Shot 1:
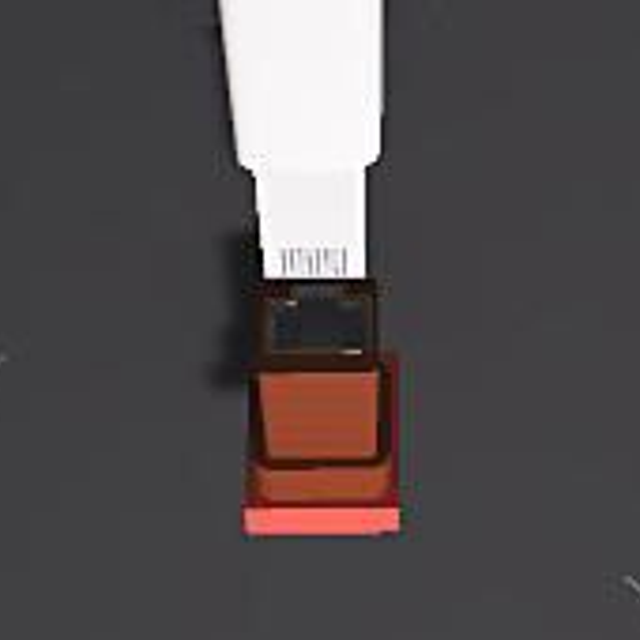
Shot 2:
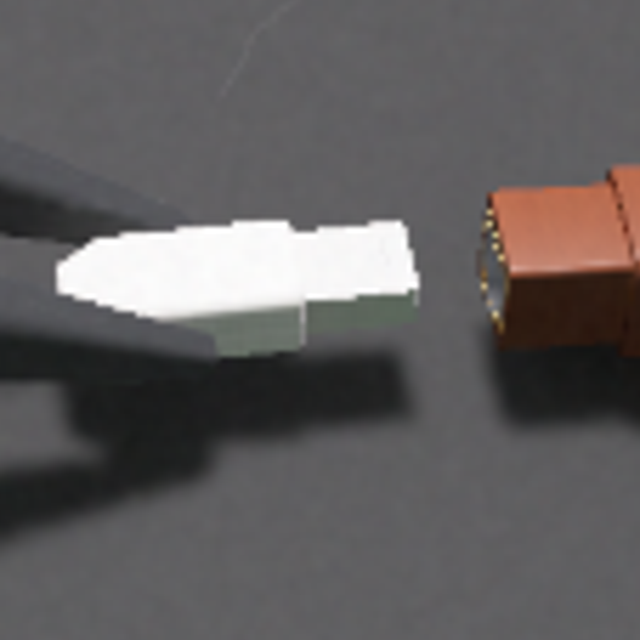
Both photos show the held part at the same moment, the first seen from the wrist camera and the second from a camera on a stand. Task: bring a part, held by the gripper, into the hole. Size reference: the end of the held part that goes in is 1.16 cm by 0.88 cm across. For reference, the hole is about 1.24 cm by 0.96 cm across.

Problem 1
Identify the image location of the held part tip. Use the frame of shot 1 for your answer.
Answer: (316, 257)
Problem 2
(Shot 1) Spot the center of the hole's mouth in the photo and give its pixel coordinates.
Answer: (318, 325)
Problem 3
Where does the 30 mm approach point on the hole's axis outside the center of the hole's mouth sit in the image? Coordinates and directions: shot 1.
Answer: (309, 98)
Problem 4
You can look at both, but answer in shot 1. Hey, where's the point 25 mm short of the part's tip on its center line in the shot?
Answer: (304, 34)
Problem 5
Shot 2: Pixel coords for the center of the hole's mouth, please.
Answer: (493, 270)
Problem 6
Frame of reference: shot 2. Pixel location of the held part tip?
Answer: (409, 272)
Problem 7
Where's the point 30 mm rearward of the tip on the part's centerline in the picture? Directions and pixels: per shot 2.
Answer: (179, 296)
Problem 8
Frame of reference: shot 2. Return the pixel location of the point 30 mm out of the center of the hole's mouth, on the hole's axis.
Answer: (264, 285)
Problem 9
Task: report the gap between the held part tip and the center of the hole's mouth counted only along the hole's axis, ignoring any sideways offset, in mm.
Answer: 11.1 mm
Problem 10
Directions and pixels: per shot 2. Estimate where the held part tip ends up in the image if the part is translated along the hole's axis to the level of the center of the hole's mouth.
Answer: (494, 266)
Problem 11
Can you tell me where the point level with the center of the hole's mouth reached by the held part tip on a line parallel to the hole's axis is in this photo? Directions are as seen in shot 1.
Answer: (318, 329)
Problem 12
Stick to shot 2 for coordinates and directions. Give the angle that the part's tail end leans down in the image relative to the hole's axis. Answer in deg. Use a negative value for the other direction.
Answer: 2
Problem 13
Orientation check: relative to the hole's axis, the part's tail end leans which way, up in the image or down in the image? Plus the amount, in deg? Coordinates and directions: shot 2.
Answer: down, 2 degrees
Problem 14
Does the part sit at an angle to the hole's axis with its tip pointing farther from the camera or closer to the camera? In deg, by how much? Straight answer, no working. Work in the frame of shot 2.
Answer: closer, 1 degree
